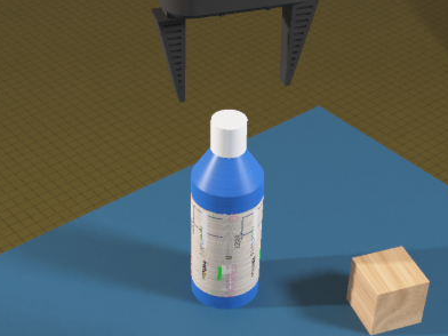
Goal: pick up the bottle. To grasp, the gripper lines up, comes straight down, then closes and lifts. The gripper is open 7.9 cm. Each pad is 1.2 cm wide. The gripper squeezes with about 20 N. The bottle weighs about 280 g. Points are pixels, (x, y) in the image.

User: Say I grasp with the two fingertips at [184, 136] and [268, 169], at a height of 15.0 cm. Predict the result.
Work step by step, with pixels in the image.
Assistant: Way in: clear.
The fingers overlap it by 2.7 cm from their tips.
Width at the pads: 2.7 cm
Once gripped, the pads press on it head-on.
Weight: about 280 g
Center of mass: [226, 222], 0.6 cm horizontally from the middle of where it's gripped
The pads can hold that.
Answer: It's held firmly, and lifts cleanly.
